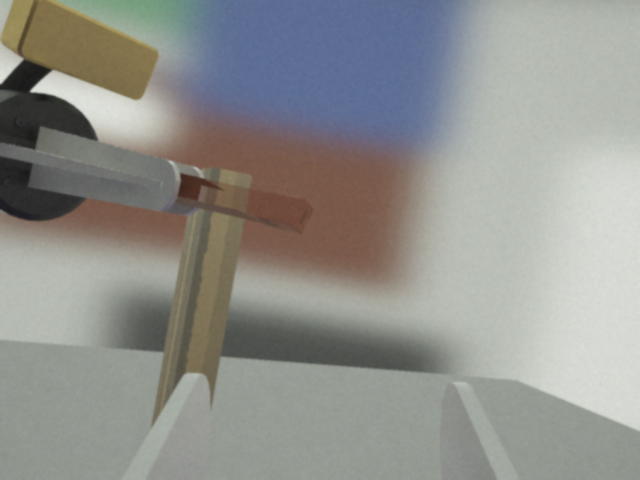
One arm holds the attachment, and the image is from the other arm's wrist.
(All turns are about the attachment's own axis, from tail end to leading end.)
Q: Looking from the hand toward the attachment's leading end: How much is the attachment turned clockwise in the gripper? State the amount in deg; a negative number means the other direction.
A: -22

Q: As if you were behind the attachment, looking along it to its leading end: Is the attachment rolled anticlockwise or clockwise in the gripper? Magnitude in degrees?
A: 22° anticlockwise

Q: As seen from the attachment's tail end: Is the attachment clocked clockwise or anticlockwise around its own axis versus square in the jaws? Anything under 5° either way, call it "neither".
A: Anticlockwise
